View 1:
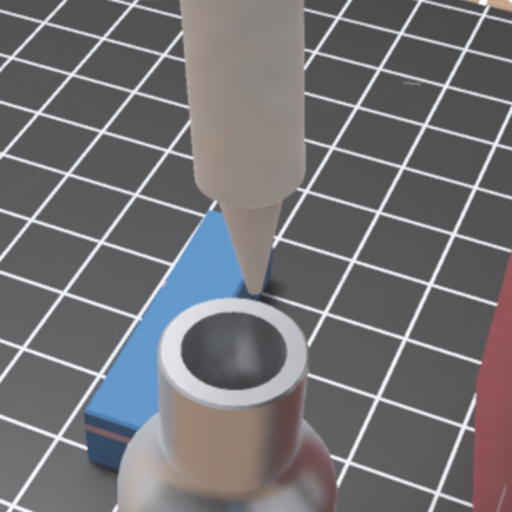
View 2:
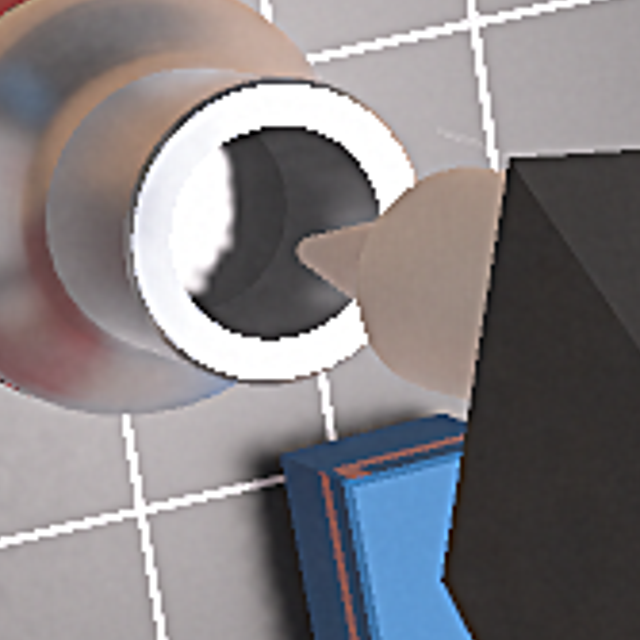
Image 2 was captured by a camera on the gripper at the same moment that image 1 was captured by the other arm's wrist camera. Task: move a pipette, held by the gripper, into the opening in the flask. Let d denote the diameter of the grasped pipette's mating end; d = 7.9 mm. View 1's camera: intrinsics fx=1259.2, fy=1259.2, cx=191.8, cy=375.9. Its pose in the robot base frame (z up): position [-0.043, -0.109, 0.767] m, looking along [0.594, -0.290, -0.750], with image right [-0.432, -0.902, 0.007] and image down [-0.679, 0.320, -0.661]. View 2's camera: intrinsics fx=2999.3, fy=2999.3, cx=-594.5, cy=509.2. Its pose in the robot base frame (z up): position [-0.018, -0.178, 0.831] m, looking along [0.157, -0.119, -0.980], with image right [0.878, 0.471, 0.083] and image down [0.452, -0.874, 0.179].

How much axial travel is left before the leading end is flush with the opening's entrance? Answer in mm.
12 mm
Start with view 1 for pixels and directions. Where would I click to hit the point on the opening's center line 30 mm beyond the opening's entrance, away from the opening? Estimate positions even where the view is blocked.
(242, 158)
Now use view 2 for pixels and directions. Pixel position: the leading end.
(310, 250)
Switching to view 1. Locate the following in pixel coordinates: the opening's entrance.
(233, 349)
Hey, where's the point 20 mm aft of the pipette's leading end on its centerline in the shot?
(248, 147)
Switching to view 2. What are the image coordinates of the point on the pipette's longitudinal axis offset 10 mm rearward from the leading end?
(396, 267)
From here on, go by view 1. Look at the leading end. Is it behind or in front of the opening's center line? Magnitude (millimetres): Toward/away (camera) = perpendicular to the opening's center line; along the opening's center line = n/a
1 mm in front
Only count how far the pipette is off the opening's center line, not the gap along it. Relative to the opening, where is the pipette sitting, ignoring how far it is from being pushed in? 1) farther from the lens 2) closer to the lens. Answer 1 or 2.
2
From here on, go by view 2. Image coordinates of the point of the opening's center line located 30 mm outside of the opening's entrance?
(491, 284)
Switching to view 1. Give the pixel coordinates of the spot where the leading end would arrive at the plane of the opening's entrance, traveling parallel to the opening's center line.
(250, 359)
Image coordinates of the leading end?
(254, 290)
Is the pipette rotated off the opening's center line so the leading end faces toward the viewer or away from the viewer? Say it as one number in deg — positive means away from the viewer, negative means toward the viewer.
-3
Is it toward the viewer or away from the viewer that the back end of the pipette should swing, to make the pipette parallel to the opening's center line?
toward
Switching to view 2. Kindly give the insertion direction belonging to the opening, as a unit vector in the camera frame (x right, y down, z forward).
[-0.08, -0.18, 0.98]
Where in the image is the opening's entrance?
(276, 233)
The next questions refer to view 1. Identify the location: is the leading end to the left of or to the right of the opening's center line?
right
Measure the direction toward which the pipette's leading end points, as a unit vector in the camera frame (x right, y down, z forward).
[0.07, 0.70, 0.71]
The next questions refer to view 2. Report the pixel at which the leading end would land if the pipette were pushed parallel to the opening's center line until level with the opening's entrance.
(236, 232)
